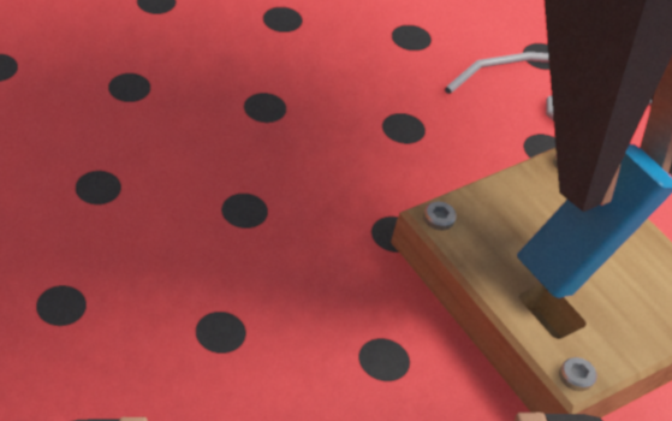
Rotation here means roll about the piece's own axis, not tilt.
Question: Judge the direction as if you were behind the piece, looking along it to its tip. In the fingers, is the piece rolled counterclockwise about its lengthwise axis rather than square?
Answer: yes
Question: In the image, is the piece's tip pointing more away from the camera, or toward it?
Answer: away
